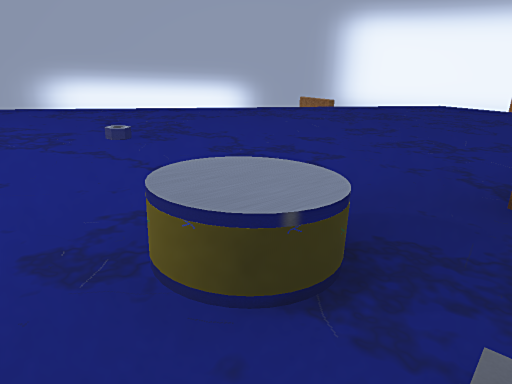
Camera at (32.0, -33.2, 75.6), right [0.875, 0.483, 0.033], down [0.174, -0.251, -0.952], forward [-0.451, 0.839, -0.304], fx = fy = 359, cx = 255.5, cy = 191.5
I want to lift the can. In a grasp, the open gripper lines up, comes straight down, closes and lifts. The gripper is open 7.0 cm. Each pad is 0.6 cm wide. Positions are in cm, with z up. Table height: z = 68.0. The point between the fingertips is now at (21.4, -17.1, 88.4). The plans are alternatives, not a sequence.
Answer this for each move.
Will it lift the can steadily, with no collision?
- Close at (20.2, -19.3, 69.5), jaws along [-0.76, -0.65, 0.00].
No.
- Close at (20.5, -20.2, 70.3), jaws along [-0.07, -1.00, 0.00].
No.
